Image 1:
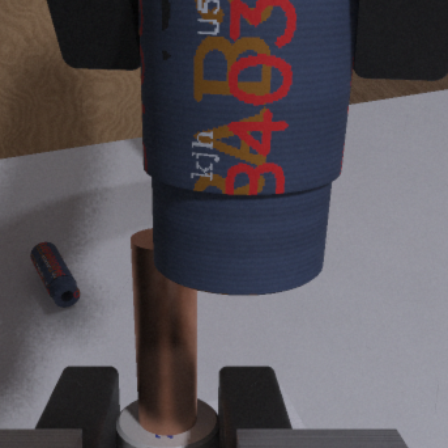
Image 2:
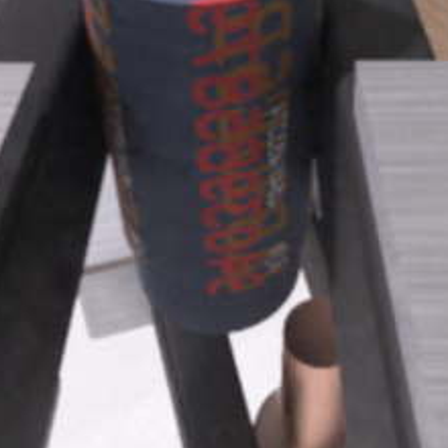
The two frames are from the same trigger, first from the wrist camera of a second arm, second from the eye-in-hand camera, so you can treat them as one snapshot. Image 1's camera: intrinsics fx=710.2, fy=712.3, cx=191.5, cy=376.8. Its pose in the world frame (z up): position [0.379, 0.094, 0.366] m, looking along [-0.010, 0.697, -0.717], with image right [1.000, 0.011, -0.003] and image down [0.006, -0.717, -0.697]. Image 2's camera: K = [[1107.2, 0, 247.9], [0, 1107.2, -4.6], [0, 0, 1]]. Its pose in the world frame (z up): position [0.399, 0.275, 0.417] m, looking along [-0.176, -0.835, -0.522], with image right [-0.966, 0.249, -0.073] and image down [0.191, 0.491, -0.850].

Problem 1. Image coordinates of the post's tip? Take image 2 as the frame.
(320, 332)
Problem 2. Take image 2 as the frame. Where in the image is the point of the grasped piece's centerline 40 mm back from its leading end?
(207, 62)
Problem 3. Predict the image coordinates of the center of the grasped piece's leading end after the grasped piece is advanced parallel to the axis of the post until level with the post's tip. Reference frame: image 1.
(237, 271)
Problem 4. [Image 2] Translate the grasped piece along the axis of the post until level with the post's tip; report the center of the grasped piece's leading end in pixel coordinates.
(219, 265)
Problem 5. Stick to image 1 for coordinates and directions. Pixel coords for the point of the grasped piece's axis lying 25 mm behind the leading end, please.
(246, 48)
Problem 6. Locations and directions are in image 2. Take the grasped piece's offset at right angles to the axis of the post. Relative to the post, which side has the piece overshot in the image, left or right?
Left
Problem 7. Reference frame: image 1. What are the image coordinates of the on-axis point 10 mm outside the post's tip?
(162, 168)
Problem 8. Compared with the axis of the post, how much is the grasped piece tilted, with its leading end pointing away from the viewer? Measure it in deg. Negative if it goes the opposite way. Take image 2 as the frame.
0
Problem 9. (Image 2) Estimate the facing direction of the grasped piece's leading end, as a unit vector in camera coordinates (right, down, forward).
[0.01, 0.69, 0.72]
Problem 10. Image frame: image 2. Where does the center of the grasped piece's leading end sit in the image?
(219, 259)
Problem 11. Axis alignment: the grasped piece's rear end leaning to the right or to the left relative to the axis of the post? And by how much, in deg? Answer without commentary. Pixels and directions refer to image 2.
0°
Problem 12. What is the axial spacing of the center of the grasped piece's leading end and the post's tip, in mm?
1.4 mm
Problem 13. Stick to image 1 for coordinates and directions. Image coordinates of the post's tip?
(164, 238)
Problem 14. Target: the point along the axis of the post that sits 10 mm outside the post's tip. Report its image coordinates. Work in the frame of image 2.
(324, 293)
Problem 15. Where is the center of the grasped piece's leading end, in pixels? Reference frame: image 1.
(237, 261)
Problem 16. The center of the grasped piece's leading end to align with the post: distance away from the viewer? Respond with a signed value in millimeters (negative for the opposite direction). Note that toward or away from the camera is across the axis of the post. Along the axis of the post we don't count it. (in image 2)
-9.3
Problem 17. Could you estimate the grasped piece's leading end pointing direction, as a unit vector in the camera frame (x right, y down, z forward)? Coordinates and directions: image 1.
[-0.01, 0.86, 0.51]
